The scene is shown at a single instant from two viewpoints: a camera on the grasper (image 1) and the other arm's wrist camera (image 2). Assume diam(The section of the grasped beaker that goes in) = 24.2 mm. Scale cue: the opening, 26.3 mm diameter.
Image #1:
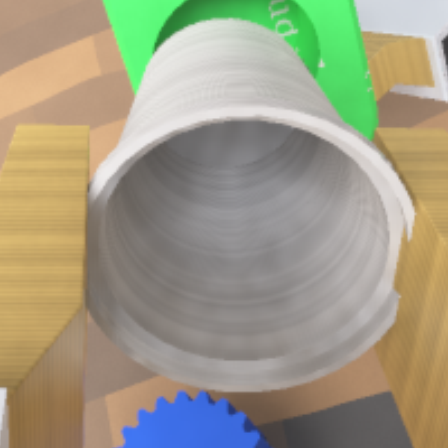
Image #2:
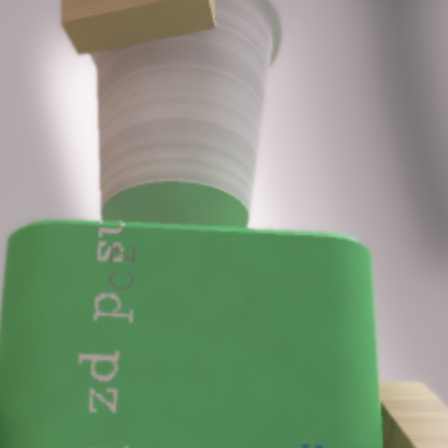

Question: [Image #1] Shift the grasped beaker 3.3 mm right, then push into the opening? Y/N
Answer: No. Tilt the grasped beaker's back end 4° right, pivoting on its tip. Then make that move, and slide it straight in.
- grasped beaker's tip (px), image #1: (224, 96)
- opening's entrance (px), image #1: (236, 62)
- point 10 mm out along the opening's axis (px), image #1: (246, 90)
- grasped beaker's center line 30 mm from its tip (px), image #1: (238, 216)
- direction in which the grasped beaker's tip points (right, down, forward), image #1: [0.04, -0.37, 0.93]
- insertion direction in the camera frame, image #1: [-0.04, -0.38, 0.92]
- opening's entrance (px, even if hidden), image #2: (173, 273)
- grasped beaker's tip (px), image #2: (173, 220)
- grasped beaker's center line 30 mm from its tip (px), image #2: (181, 71)
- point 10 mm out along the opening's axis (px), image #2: (175, 213)
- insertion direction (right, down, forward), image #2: [-0.05, 0.96, -0.27]
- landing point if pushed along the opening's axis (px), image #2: (172, 280)
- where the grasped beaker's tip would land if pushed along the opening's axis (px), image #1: (215, 67)

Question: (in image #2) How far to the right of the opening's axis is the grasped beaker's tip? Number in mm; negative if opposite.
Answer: -0.2

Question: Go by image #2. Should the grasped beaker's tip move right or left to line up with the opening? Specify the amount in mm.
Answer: right, 0.2 mm
